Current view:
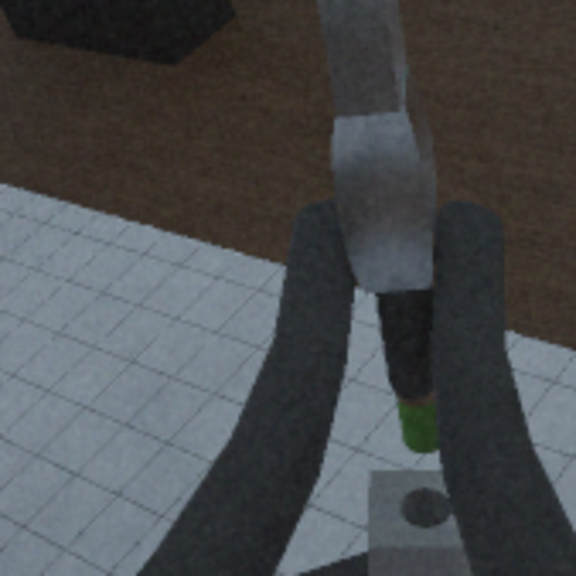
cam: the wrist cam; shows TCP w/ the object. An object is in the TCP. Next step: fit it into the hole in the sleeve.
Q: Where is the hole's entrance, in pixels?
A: (425, 507)
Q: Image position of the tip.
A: (427, 438)
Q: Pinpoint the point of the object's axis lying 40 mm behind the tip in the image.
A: (365, 40)
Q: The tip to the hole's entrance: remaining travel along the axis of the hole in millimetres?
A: 8.3 mm
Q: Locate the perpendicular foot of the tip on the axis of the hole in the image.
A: (427, 438)
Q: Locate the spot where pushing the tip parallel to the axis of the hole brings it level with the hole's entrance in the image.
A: (425, 507)
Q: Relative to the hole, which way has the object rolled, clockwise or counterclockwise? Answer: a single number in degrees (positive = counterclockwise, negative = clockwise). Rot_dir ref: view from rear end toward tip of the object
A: -3.4
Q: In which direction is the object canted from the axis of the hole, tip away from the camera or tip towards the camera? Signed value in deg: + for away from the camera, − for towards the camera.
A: -4.4
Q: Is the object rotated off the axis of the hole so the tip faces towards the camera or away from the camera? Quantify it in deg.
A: towards, 4.4°
